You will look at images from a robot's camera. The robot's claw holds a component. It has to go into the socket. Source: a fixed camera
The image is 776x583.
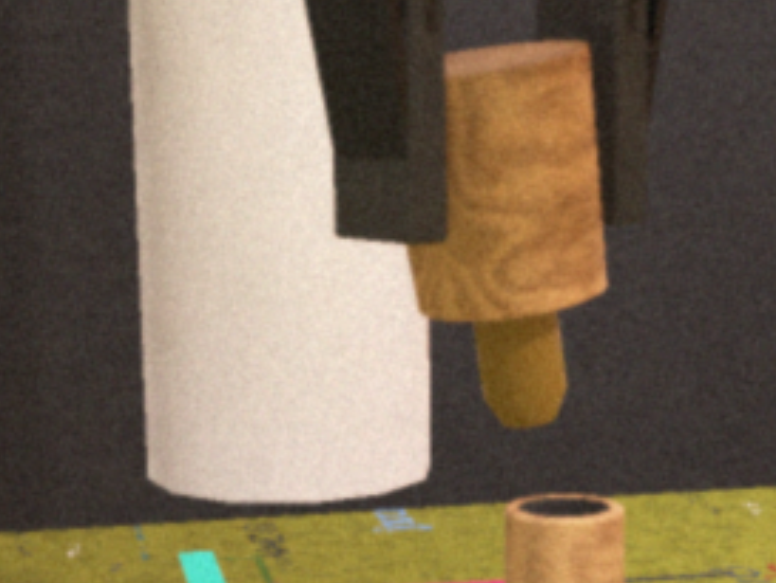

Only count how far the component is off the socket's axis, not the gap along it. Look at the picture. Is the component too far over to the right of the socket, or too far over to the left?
left
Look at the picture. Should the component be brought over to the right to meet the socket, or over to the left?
right
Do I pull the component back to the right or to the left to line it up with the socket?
right
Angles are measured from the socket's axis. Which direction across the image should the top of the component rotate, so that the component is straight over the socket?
Right
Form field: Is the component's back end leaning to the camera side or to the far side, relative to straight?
The back end leans 6° to the camera side.
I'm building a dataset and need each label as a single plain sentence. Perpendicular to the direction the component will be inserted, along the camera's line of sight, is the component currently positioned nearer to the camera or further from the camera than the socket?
It is positioned further from the camera.
